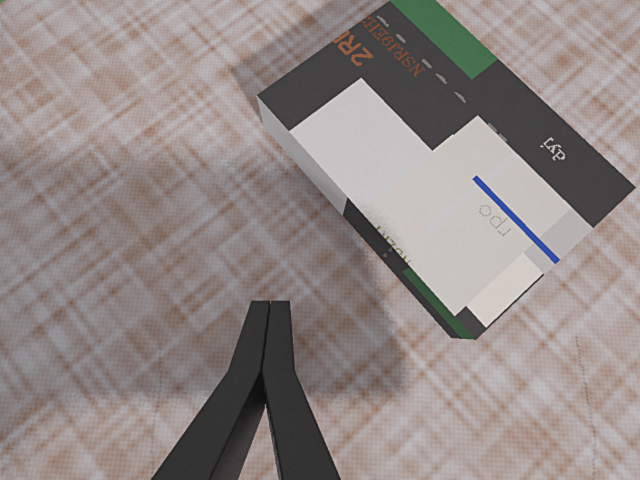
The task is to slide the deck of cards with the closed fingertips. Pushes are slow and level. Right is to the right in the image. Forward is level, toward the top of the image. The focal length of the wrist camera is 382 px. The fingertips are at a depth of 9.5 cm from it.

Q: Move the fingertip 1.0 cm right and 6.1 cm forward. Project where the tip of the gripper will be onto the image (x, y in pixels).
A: [314, 100]

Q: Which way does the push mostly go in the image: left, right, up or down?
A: up

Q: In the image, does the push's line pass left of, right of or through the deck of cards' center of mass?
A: Left of it

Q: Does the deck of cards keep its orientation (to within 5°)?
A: No.
